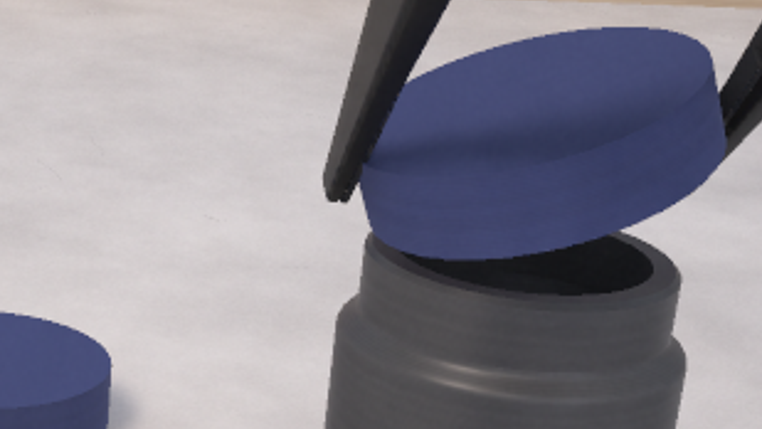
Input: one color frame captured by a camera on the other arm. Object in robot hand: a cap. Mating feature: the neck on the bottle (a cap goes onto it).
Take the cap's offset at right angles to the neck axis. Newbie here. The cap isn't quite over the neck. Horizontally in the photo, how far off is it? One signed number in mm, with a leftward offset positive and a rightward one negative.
-1.5 mm

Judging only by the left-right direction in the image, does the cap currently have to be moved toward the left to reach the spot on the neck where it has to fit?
Yes

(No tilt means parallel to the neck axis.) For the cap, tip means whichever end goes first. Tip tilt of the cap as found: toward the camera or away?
As found, the tip is tilted 8° away from the camera.

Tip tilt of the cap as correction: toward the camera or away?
As correction, the tip should be tilted 8° toward the camera.

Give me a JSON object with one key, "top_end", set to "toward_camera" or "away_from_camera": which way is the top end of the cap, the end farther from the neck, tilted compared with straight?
{"top_end": "toward_camera"}

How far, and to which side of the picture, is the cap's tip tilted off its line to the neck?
19° to the right

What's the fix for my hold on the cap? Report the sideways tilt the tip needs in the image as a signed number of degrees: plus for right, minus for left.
-19°

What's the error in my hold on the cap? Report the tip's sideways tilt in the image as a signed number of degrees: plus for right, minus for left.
19°

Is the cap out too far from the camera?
No

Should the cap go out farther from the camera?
Yes
